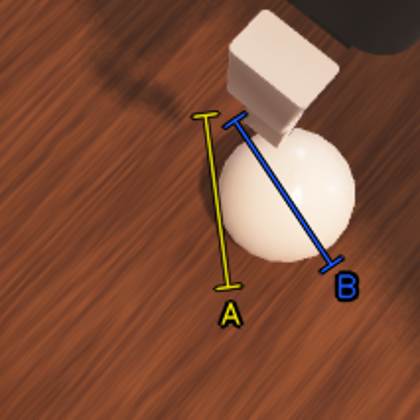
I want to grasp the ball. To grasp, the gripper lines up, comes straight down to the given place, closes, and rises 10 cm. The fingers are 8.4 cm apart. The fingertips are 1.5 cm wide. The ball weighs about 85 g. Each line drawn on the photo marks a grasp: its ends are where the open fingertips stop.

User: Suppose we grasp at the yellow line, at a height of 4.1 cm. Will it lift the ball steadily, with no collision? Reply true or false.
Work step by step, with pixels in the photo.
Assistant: Open fingertips: (205, 115) and (228, 287)
Way in: clear.
The fingers overlap it by 0.9 cm from their tips.
They meet a corner or a slope.
That's too steep for friction to hold.
Answer: false
